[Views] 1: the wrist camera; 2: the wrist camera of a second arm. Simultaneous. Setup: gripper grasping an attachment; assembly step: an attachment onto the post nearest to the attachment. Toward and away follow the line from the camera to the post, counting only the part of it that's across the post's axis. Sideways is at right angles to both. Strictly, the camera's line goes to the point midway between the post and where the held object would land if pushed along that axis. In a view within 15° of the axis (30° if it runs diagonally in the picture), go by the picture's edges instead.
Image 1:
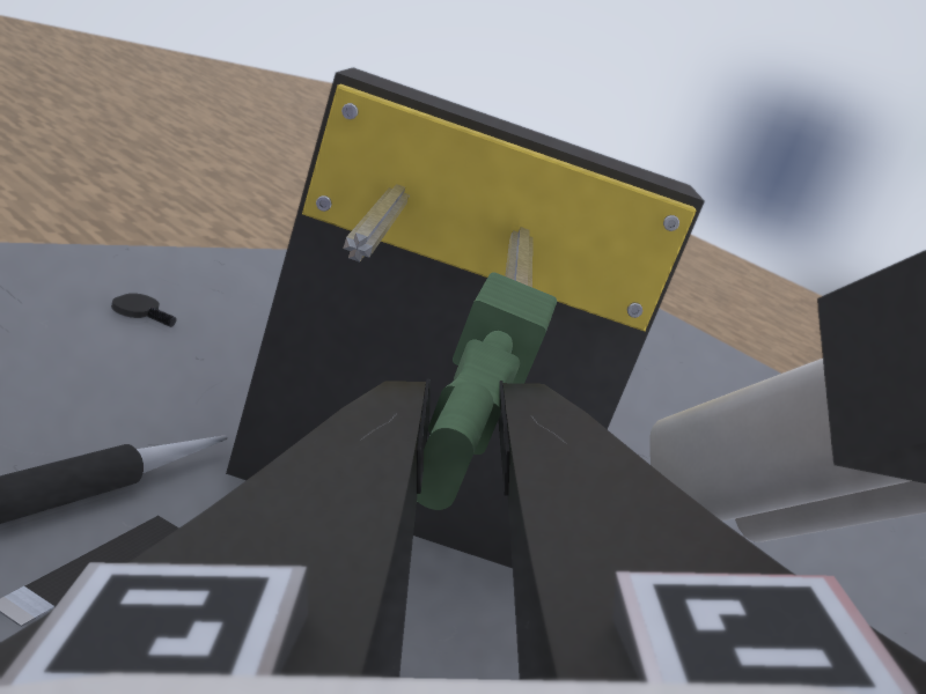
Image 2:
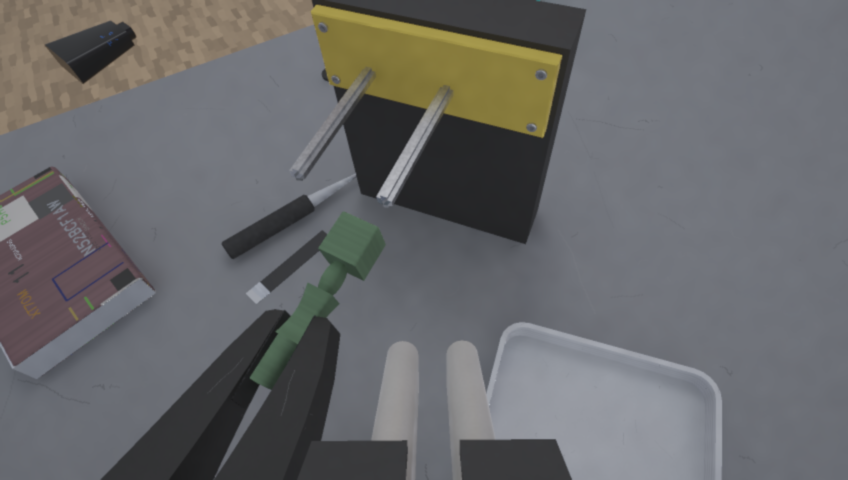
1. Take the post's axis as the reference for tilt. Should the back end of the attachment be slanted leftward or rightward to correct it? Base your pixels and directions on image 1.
It should be slanted rightward.
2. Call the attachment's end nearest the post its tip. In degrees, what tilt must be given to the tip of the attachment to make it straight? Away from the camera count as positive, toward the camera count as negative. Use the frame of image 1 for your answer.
+7°
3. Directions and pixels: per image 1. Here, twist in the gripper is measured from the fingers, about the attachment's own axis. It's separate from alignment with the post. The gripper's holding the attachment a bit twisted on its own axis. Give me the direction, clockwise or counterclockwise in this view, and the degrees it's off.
Clockwise, 18°
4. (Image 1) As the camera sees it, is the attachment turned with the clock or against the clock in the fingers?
with
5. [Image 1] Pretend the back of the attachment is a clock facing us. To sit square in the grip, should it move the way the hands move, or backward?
It should move backward, 18°.
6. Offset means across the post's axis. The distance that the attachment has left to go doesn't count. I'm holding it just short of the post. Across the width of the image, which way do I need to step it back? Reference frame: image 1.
To the right.
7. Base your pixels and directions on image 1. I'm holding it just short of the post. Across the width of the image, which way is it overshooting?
To the left.
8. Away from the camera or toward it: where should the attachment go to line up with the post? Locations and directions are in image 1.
Away from it
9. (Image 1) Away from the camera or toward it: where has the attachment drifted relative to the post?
Toward it
